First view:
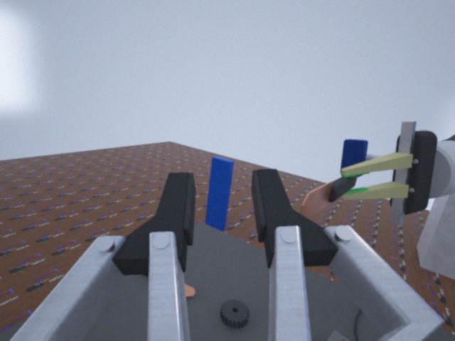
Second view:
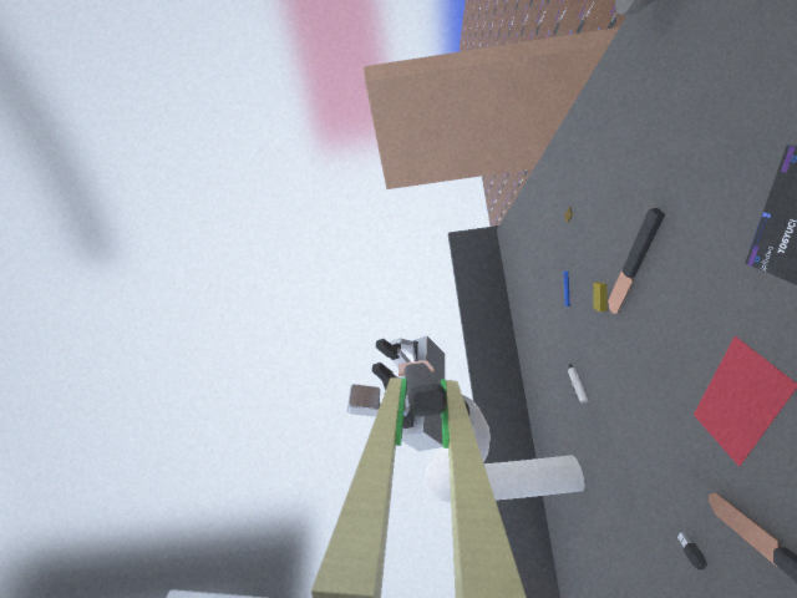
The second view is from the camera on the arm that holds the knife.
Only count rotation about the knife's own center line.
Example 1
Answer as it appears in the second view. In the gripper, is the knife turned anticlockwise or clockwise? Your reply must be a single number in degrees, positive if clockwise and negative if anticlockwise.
-9
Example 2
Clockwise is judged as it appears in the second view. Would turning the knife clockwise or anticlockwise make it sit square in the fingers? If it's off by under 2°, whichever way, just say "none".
Clockwise
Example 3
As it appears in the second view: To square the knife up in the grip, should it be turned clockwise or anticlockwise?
Clockwise
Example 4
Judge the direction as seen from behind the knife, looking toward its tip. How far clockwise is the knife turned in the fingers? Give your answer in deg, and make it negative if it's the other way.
-9
